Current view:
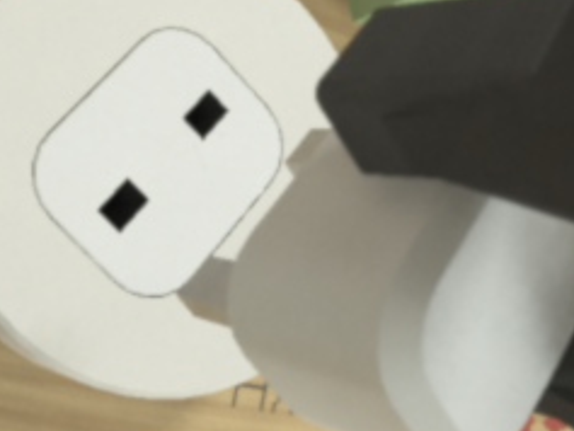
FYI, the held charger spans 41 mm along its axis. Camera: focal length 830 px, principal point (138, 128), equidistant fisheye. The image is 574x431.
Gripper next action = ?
Tilt the held charger's back end 11.3° up in the image and 8.0° towards the camera, pivoting on its leading end. Shift the held charger 1.12 cm up in the image and 0.75 cm away from the camera. Then slide it straight in.
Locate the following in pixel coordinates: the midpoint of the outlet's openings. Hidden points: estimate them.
(166, 158)
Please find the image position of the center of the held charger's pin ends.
(253, 218)
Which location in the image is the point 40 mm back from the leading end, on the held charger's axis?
(538, 254)
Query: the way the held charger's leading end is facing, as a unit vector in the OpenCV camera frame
[-0.52, 0.00, 0.85]
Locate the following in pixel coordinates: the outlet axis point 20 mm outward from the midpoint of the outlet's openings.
(220, 139)
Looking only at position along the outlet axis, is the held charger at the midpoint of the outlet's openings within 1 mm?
No
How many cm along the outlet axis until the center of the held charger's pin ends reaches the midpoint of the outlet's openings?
3.70 cm
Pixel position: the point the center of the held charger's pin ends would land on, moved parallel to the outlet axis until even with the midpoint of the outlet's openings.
(141, 234)
